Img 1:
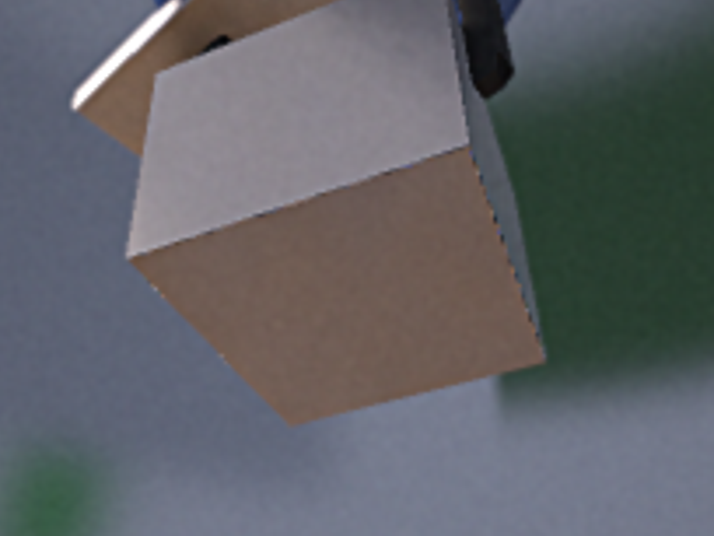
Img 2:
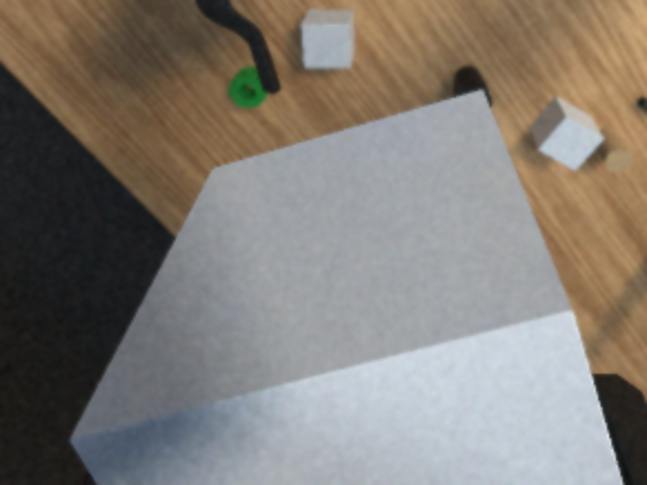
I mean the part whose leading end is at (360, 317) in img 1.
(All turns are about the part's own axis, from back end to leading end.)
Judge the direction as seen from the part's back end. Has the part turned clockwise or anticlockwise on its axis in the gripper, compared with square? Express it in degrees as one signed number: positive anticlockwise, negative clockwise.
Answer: 18

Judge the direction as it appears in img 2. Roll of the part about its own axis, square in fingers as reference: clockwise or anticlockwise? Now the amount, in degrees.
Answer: Anticlockwise, 18°
